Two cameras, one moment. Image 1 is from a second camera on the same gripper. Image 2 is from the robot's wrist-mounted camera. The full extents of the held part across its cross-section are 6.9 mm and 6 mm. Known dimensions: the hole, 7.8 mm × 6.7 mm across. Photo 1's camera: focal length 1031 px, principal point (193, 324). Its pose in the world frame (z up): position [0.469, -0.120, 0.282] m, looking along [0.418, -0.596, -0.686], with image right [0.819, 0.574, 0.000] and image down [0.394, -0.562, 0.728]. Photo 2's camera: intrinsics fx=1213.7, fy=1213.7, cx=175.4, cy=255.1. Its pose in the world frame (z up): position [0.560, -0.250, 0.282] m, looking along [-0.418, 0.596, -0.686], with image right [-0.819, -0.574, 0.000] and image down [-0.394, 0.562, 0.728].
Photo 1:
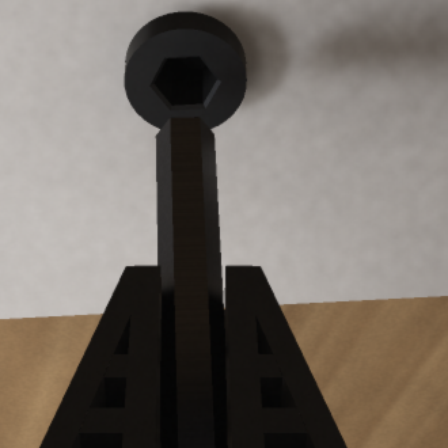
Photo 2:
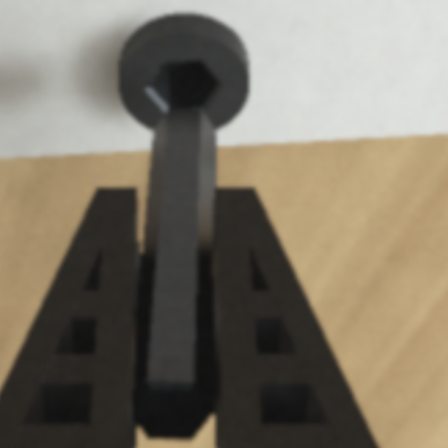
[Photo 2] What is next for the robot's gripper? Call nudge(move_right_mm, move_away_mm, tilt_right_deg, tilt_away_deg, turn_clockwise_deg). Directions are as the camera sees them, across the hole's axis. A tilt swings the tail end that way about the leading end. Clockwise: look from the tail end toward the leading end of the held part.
nudge(0.0, 0.9, 2, 13, -4)
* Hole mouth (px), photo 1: (185, 83)
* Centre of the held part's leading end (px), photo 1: (185, 132)
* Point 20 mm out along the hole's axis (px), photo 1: (184, 188)
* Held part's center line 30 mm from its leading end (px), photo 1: (192, 357)
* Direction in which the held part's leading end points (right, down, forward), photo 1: [-0.03, -0.86, 0.51]
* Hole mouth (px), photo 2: (184, 87)
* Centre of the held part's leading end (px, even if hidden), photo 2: (184, 131)
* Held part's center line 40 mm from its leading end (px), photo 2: (172, 367)
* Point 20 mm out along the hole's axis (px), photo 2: (185, 212)
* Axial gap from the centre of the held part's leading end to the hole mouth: 8.6 mm
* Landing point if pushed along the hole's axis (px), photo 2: (184, 81)
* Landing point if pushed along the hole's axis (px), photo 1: (185, 90)
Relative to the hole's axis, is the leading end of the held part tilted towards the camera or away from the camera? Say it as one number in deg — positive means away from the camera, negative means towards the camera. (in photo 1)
-12.8
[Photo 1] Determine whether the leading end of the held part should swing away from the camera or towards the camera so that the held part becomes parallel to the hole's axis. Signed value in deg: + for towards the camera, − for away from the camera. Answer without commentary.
-12.8
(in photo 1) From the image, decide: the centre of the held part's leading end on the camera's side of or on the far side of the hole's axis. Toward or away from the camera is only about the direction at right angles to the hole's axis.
Far side
